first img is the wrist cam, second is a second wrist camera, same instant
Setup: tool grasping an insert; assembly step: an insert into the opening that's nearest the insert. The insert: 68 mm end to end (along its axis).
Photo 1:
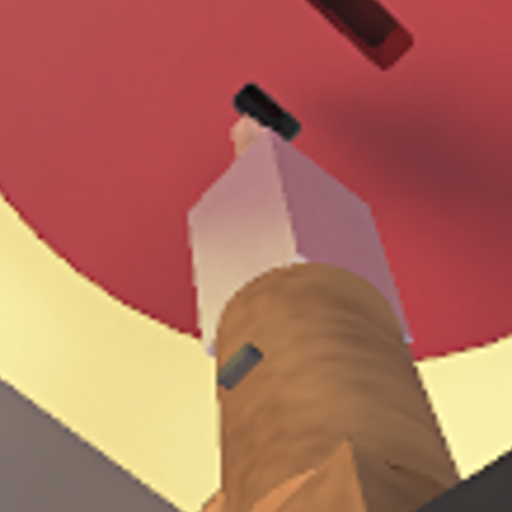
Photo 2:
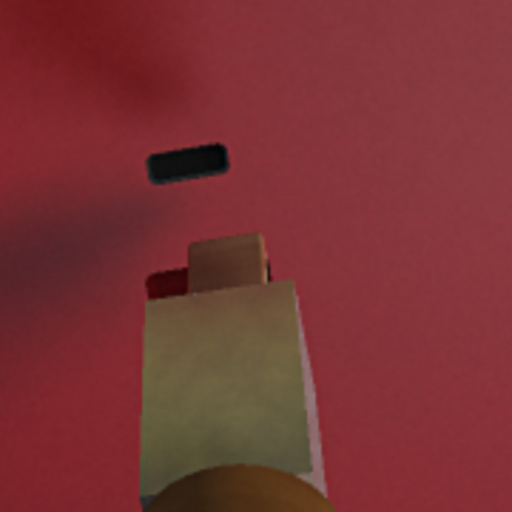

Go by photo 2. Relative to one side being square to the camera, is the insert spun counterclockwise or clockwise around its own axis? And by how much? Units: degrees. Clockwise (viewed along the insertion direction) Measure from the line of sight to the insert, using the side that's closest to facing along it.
counterclockwise, 8 degrees
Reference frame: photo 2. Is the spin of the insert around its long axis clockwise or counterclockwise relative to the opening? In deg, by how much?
counterclockwise, 2 degrees
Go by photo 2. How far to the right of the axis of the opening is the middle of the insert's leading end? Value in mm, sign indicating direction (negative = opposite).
+1.5
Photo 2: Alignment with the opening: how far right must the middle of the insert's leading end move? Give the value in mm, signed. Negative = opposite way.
-1.5
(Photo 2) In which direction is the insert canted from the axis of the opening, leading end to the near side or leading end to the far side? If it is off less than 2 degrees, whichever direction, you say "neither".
far side
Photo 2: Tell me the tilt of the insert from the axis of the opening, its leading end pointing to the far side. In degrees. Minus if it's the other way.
+3
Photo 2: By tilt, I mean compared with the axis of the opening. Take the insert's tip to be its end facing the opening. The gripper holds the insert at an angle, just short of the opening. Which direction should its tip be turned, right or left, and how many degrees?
Left, 4 degrees
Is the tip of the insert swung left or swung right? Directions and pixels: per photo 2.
It's swung right.
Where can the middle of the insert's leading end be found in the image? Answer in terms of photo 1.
[263, 141]
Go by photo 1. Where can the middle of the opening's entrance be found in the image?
[266, 115]
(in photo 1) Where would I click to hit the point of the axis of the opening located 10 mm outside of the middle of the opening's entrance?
[276, 158]
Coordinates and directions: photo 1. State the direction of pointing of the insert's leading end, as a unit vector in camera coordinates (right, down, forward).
[-0.17, -0.49, 0.86]
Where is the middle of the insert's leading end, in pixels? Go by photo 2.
[226, 247]
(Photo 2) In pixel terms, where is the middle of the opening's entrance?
[187, 164]
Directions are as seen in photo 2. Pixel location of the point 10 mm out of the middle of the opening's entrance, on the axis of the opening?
[201, 246]
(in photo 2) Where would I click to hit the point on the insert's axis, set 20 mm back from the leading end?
[234, 445]
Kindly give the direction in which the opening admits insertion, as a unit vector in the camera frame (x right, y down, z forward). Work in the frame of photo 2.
[-0.04, -0.40, 0.91]
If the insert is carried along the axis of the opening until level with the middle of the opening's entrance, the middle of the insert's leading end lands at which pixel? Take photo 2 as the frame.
[210, 164]
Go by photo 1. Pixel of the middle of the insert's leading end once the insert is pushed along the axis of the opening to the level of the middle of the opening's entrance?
[254, 99]
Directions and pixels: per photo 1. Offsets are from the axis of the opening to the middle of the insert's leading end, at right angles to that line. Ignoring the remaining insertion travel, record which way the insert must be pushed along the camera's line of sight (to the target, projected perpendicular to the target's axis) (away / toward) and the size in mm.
Away, 1.4 mm
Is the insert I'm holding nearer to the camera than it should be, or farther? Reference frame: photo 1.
It's nearer than it should be.
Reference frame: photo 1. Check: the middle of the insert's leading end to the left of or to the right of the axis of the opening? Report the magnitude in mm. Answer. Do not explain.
left, 0.6 mm
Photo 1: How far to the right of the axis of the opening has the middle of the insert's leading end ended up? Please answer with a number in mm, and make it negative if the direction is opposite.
-0.6
